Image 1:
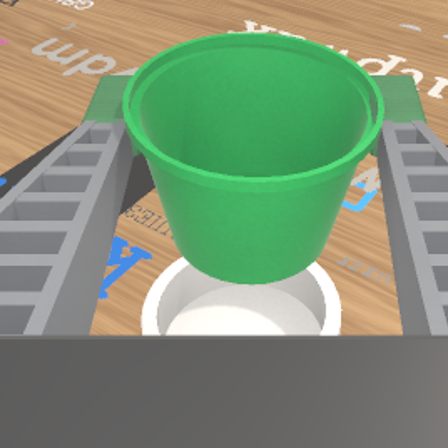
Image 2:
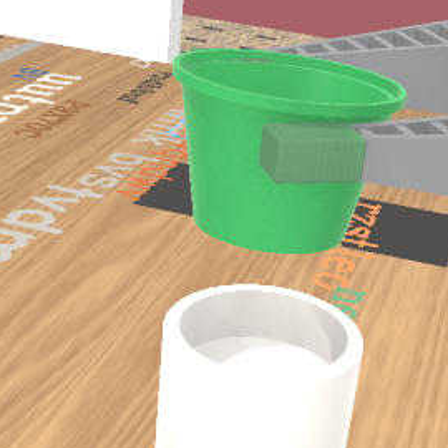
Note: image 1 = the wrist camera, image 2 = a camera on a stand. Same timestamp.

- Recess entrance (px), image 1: [241, 306]
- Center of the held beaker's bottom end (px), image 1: [250, 223]
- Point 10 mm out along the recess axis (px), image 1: [240, 271]
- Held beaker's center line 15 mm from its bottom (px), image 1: [252, 162]
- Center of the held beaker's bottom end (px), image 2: [269, 225]
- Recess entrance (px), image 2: [263, 329]
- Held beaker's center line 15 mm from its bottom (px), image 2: [279, 150]
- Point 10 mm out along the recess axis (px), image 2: [269, 285]
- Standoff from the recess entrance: 22.0 mm
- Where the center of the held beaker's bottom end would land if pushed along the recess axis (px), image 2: [257, 323]
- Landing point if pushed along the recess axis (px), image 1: [253, 304]
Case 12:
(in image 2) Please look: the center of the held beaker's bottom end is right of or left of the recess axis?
Left
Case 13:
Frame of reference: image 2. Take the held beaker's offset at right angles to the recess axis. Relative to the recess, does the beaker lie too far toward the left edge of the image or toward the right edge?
It lies too far toward the left edge.
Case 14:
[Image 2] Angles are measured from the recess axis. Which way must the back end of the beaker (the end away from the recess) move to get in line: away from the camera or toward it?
Toward it
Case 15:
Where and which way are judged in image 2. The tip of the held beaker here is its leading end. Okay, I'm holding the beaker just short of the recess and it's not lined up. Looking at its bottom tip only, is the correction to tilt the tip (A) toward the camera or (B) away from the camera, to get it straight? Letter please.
B
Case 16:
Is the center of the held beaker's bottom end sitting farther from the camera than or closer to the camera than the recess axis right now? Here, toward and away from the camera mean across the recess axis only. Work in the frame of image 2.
Farther
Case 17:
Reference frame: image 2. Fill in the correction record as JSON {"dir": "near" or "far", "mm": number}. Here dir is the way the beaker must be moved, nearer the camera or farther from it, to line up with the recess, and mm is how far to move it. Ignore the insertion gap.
{"dir": "near", "mm": 2.0}
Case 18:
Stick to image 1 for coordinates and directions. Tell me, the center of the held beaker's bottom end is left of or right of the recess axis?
Right
